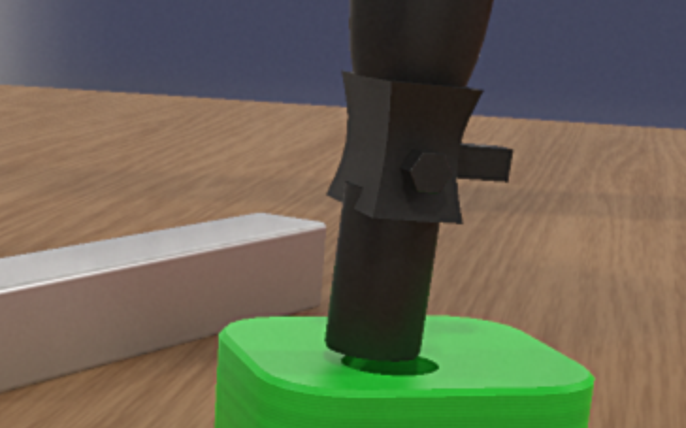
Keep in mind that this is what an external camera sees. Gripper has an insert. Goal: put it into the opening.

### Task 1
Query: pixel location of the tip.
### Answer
(371, 350)
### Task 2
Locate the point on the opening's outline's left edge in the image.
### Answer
(340, 359)
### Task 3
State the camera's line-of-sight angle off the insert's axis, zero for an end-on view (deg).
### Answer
78.5°
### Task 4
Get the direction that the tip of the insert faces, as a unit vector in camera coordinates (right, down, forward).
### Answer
[-0.09, 0.94, 0.33]
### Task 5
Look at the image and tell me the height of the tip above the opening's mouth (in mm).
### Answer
1.8 mm
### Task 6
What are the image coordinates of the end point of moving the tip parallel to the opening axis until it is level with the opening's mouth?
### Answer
(370, 362)
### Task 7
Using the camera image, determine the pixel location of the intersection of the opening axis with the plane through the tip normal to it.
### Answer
(390, 351)
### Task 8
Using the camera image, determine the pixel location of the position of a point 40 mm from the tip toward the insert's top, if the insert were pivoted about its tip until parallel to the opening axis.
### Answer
(397, 62)
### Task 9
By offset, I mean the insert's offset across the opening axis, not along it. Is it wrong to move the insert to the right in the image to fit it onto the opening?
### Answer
No
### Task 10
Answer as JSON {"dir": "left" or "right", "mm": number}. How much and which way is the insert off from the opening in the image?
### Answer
{"dir": "left", "mm": 2.7}
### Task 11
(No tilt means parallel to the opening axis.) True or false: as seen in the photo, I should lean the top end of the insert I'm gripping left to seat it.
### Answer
True
